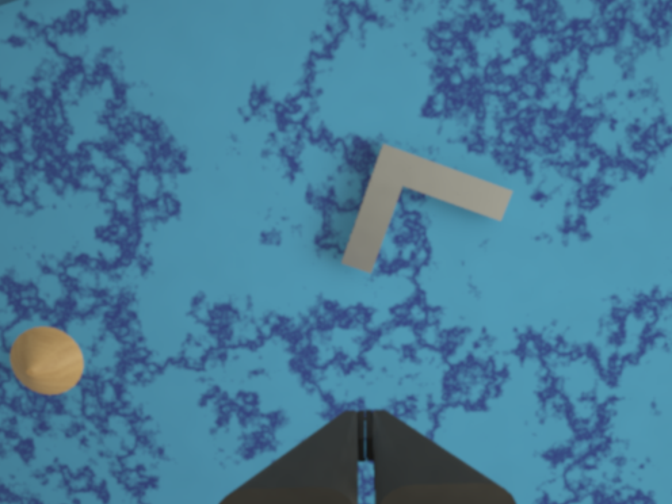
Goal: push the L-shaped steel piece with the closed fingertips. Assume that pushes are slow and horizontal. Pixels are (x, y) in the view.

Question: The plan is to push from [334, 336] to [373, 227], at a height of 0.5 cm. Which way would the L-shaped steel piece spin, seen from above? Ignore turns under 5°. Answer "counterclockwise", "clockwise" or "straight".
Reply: clockwise
